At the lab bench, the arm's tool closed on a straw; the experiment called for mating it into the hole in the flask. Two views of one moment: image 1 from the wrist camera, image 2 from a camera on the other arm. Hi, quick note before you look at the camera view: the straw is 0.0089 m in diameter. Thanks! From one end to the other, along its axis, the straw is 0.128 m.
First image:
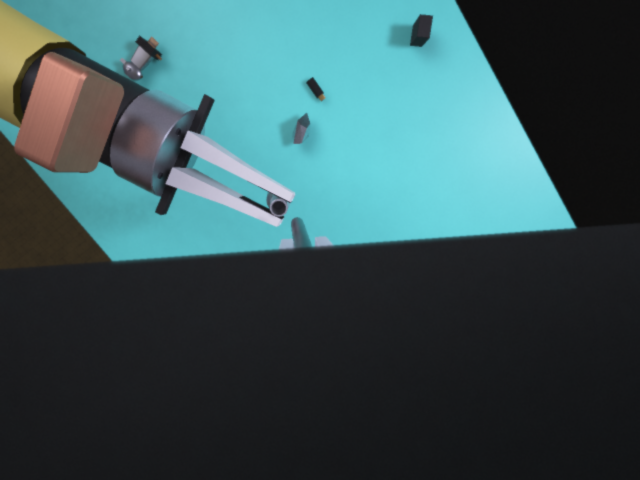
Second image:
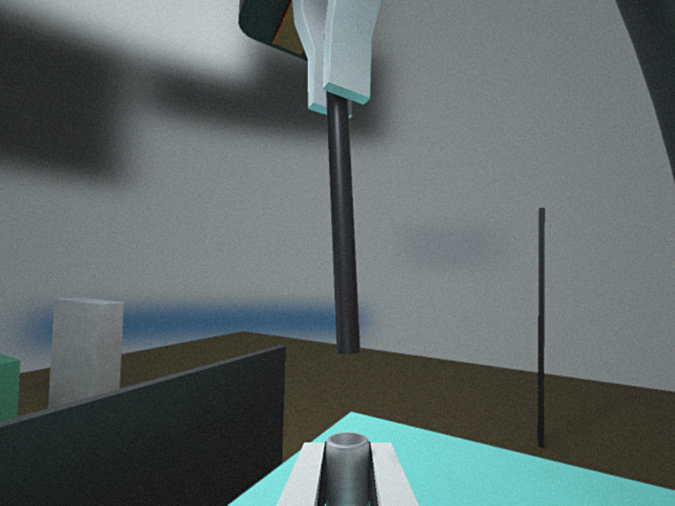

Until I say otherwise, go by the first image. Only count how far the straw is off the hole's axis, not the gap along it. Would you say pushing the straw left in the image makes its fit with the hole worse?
No

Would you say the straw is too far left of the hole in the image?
No

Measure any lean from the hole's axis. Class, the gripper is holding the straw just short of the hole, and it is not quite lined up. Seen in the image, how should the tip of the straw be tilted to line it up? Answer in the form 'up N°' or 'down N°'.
up 4°

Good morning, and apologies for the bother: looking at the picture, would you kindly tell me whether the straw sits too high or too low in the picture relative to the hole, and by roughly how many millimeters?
Too low, by 6.9 mm

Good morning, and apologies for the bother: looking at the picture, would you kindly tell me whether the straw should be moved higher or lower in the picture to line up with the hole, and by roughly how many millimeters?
Higher, by 6.9 mm

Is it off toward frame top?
No
